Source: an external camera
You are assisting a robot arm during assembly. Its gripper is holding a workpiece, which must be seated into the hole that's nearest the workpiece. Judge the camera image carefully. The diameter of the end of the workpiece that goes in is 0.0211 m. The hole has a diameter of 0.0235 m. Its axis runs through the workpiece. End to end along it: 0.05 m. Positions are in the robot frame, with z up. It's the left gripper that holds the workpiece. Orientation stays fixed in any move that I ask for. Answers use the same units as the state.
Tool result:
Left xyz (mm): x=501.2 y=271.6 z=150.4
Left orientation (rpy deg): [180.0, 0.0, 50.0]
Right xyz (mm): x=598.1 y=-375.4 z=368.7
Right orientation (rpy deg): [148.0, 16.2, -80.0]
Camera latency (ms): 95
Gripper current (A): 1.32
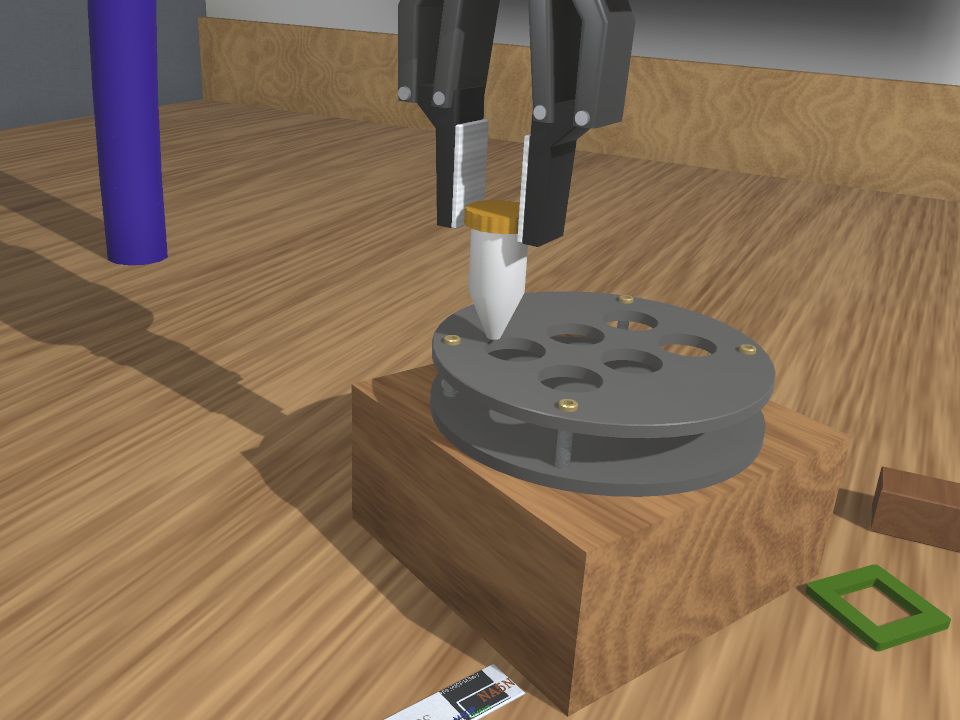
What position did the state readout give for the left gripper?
x=501.2 y=271.6 z=150.4
